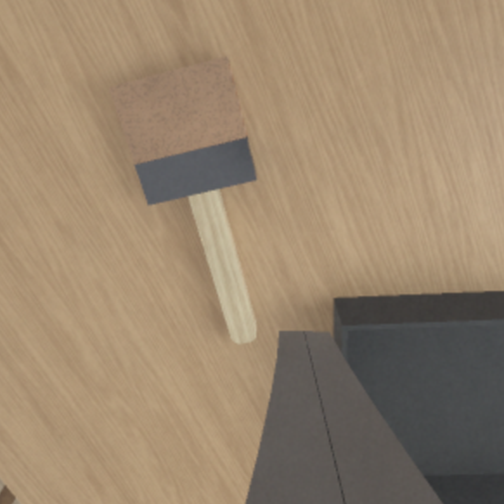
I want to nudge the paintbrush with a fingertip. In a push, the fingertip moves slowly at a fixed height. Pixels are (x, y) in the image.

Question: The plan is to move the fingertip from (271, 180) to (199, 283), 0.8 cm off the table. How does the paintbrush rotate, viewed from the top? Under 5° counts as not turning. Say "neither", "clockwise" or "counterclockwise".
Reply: clockwise
